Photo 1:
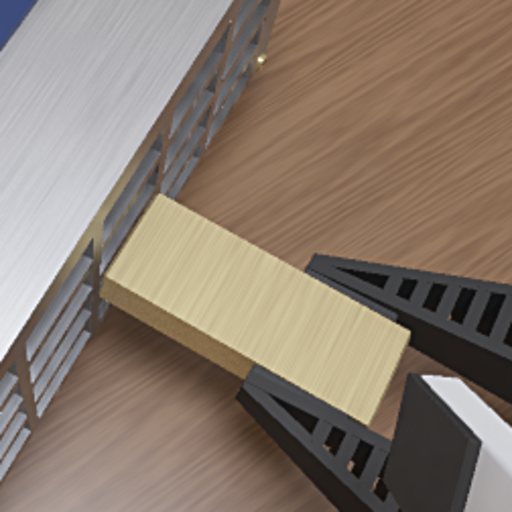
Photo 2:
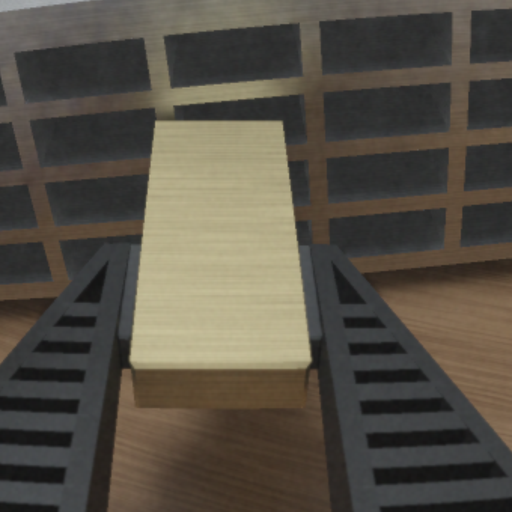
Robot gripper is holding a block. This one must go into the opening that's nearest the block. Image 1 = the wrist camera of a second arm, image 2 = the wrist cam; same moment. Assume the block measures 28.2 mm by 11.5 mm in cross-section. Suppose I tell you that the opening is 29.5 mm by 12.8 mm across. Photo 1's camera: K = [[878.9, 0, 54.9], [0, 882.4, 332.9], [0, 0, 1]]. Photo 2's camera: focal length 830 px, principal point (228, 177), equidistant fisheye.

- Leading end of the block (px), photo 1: (126, 243)
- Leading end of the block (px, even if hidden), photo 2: (218, 140)

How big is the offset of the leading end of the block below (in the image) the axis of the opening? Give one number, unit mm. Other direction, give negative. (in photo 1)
6
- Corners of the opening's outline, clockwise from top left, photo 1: (159, 161), (155, 186), (100, 274), (101, 253)
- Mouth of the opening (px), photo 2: (241, 124)
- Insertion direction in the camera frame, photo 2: [-0.01, -0.52, 0.85]
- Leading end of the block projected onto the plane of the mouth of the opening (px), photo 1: (119, 239)

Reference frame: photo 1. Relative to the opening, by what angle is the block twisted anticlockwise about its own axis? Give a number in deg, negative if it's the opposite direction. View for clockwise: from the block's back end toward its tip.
-6
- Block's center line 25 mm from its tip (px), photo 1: (212, 291)
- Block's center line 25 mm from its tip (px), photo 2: (219, 208)

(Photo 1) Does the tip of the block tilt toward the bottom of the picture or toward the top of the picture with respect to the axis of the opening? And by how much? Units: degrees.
Up, 2°
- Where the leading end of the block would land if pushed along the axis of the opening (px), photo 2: (218, 136)
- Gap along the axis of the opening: 2 mm

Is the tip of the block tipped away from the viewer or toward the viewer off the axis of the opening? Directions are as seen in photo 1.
Toward

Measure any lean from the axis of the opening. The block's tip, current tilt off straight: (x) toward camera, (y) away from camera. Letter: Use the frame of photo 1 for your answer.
x
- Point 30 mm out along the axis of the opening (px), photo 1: (235, 273)
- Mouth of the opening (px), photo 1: (129, 218)
